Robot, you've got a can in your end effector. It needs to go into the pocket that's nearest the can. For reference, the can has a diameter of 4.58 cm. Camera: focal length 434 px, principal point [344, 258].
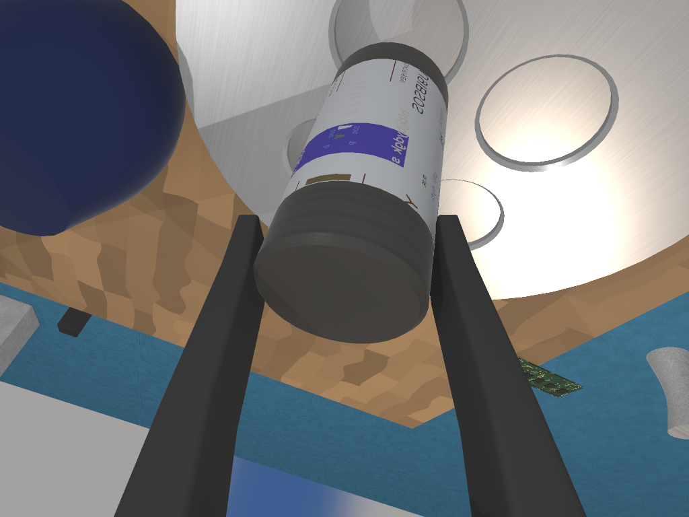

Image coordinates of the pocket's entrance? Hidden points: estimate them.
[396, 41]
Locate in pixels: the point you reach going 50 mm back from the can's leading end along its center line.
[368, 180]
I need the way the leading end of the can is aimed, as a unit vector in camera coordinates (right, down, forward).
[0.20, -0.75, 0.63]
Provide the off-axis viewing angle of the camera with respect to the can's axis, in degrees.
30°
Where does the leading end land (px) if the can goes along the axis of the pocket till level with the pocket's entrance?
[396, 71]
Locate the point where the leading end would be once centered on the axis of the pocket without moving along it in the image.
[388, 68]
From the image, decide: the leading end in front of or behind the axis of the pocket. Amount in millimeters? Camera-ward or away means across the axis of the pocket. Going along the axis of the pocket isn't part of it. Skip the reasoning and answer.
Behind, 11.9 mm
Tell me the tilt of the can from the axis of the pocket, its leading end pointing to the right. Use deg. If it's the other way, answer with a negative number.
0
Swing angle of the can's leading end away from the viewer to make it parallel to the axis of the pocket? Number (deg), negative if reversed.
0
